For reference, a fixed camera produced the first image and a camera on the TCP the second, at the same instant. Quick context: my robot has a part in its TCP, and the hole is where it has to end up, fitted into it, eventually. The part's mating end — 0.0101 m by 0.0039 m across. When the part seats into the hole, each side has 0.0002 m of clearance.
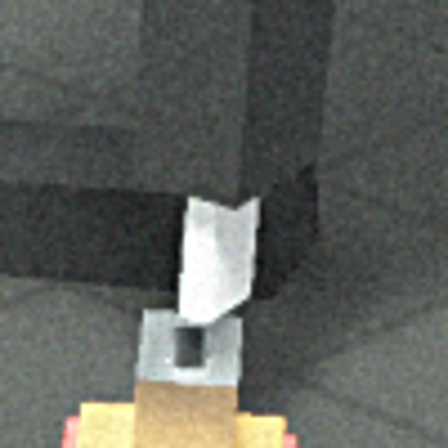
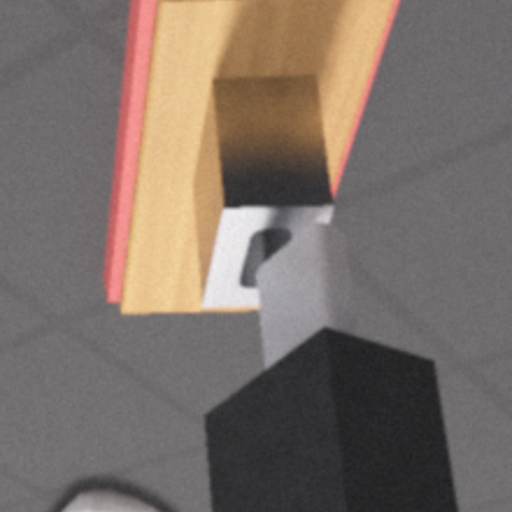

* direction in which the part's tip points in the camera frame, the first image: [-0.05, 0.84, 0.53]
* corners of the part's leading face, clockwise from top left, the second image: (253, 272), (316, 219), (346, 230), (282, 282)
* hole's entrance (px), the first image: (190, 347)
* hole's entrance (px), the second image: (264, 259)
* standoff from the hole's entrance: 2.9 mm
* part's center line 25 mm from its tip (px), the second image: (325, 477)
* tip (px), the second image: (298, 252)

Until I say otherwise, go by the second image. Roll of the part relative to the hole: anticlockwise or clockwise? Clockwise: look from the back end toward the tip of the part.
clockwise

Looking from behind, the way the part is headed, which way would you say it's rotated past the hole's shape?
Clockwise.
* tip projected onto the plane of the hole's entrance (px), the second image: (295, 228)
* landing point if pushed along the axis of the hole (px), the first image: (213, 328)
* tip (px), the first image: (215, 304)

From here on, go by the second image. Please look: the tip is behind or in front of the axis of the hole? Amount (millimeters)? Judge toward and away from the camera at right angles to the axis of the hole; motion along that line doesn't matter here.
in front, 4.4 mm

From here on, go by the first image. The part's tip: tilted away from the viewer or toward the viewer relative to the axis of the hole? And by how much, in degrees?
0°

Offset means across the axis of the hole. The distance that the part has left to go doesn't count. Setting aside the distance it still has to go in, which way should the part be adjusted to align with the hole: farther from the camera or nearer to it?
Nearer
